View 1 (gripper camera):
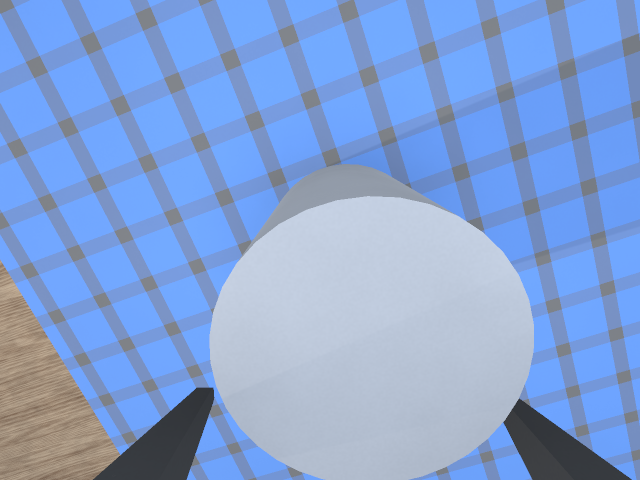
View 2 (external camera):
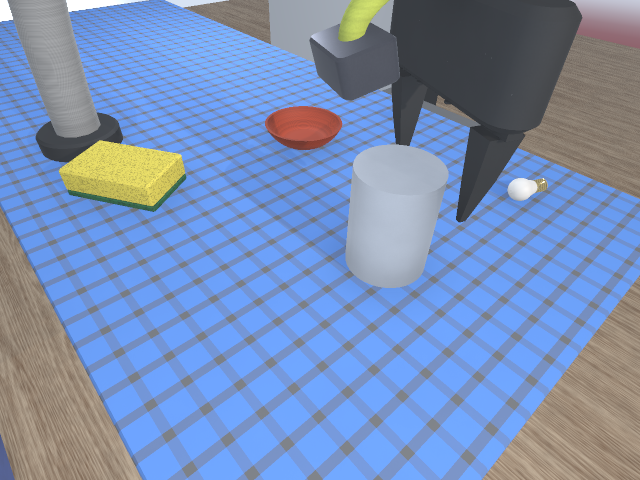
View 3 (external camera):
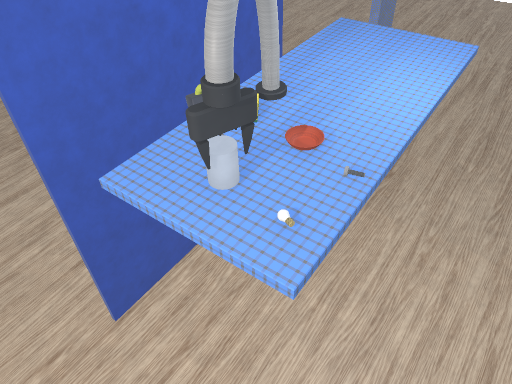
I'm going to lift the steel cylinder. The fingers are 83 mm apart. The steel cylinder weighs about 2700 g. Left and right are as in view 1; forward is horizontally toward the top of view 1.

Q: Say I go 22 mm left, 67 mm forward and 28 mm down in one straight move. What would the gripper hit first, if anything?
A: The steel cylinder
